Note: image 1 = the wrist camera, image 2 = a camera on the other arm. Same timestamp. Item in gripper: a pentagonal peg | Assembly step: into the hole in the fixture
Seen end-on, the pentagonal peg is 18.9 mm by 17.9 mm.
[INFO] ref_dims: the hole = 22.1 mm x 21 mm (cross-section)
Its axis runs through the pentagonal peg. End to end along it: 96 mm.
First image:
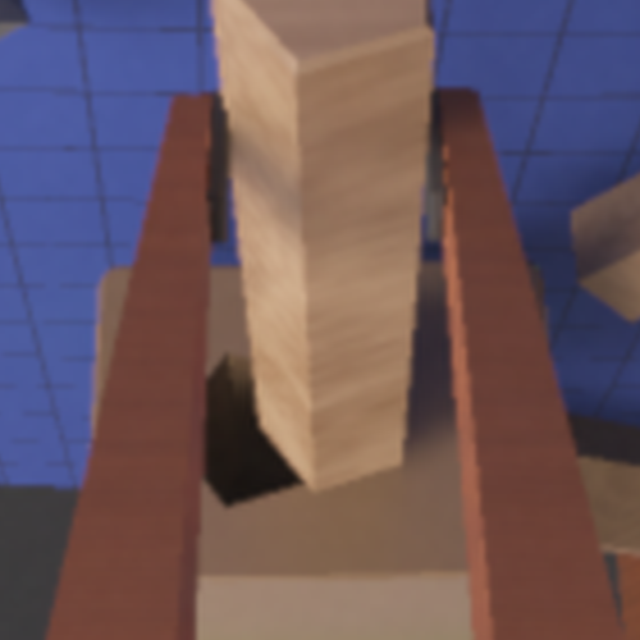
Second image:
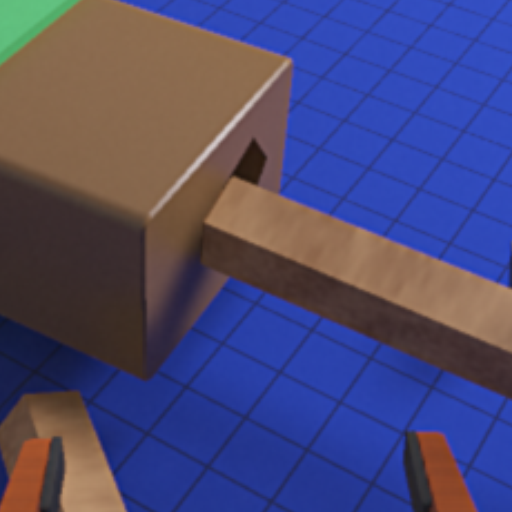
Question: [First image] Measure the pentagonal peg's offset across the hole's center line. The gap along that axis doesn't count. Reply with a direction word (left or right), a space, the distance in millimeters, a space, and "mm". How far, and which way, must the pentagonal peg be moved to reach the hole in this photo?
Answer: left 10.8 mm
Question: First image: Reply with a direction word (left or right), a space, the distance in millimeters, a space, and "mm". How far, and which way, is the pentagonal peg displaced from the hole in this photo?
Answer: right 10.8 mm
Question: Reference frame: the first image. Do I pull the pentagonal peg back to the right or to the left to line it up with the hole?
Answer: left
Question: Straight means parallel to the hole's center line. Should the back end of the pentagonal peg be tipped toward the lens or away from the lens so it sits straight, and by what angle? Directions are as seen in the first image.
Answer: Toward the lens, 2°
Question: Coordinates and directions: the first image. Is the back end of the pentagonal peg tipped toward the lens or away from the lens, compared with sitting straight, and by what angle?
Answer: Away from the lens, 2°
